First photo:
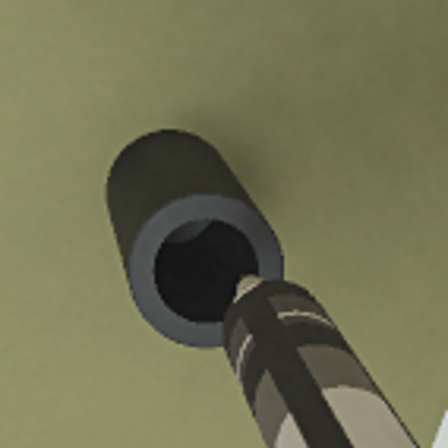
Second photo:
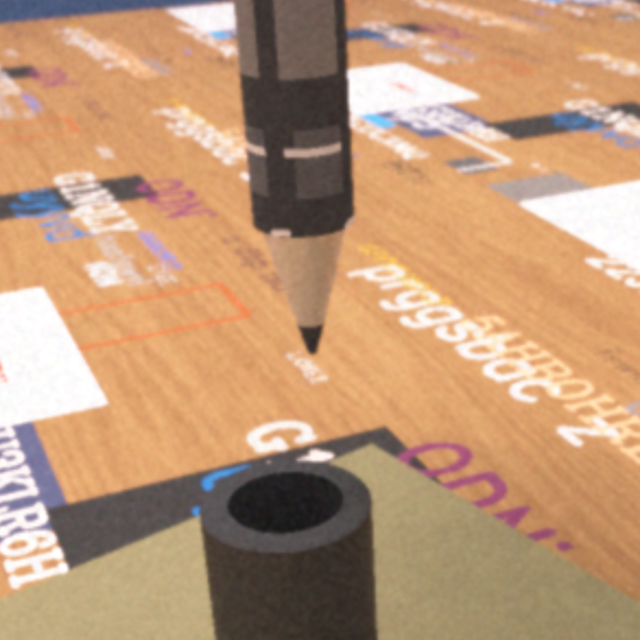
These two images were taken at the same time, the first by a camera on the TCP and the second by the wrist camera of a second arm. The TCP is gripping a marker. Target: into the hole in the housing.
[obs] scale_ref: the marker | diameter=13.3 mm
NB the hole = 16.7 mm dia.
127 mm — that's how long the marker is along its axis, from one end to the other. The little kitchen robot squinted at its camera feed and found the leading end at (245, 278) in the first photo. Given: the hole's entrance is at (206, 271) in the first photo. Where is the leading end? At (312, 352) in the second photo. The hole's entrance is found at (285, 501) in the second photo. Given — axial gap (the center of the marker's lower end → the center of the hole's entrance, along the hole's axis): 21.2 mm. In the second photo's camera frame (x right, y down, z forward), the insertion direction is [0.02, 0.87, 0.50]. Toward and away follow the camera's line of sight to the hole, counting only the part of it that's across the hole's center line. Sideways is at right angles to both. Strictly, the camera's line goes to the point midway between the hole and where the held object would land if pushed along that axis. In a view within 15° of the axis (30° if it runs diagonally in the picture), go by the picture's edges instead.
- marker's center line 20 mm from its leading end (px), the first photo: (277, 336)
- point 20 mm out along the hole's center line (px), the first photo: (230, 321)
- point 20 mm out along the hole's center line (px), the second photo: (275, 376)
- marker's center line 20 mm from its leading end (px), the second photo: (303, 212)
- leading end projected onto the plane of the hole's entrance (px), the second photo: (321, 483)
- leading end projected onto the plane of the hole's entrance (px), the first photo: (218, 229)
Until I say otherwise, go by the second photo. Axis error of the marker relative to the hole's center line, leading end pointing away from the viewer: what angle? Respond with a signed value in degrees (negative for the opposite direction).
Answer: 0.0
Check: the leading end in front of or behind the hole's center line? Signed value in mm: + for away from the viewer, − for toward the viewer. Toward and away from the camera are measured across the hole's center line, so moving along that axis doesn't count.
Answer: 4.2
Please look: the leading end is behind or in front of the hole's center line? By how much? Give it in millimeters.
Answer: 4.2 mm behind
